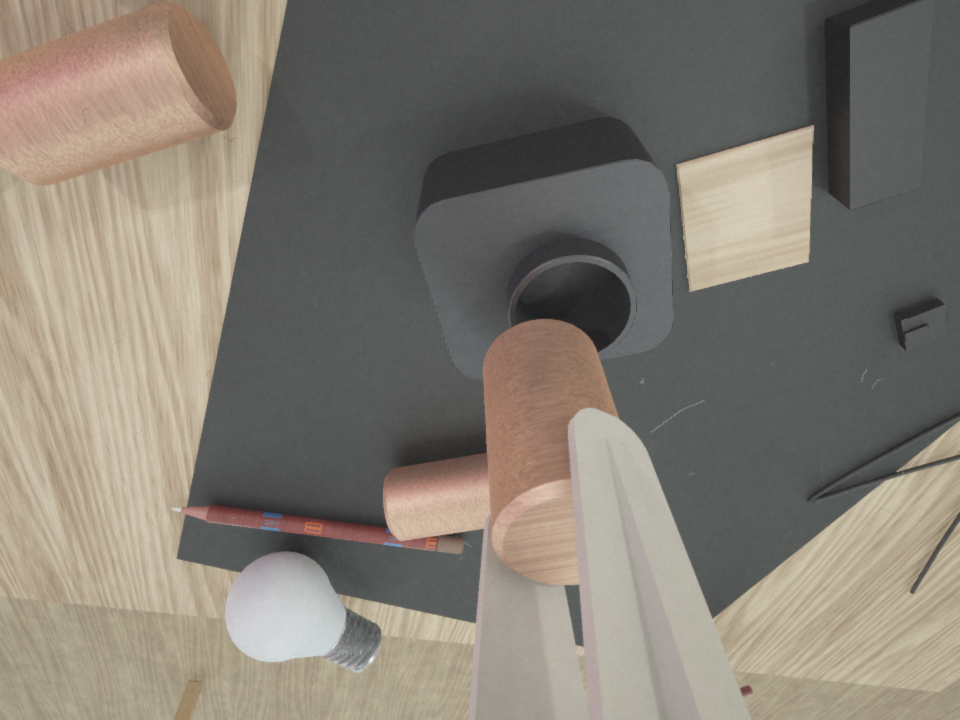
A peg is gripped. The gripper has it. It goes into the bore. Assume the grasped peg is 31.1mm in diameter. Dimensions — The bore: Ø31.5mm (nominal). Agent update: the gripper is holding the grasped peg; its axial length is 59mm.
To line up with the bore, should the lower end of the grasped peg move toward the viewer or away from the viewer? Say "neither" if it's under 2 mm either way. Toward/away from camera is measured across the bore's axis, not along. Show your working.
Tip at (539, 364), bore at (572, 313)
Gap along the axis ≈ 8.2 mm
Pushed straight in, it lands at (537, 346)
Its miss has a component of 25.4 px away from the viewer
Scale that way ≈ 2.94 px/mm
Offset = 25.4 / 2.94 = 8.6 mm
So: toward
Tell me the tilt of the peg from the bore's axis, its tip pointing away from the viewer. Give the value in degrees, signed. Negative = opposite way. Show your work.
Tip at (539, 364)
50 mm back along its center line: (566, 507)
If it were straight, that would be at (561, 512)
The difference has a component of 4.8 px toward the viewer
At about 3.12 px/mm, that's 4.8 / 3.12 = 1.5 mm
Its rear end leans asin(1.5 / 50) = 2° that way, so its tip points away from the viewer
So: 2
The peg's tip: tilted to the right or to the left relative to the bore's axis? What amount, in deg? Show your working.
Tip at (539, 364)
50 mm back along its center line: (566, 507)
If it were straight, that would be at (561, 512)
The difference has a component of 6.4 px to the right
At about 4.91 px/mm, that's 6.4 / 4.91 = 1.3 mm
Its rear end leans asin(1.3 / 50) = 1° that way, so its tip points to the left
So: 1° left
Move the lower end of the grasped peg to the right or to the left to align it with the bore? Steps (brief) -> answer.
Tip at (539, 364), bore at (572, 313)
Gap along the axis ≈ 8.2 mm
Pushed straight in, it lands at (537, 346)
Its miss has a component of 40.8 px to the left
Scale that way ≈ 3.63 px/mm
Offset = 40.8 / 3.63 = 11.2 mm
So: right
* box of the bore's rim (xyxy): [515, 262, 630, 359]
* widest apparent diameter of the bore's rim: 117 px
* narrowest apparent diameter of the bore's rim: 95 px
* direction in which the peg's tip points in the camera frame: [-0.03, -0.58, 0.82]
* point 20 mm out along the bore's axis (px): (583, 357)
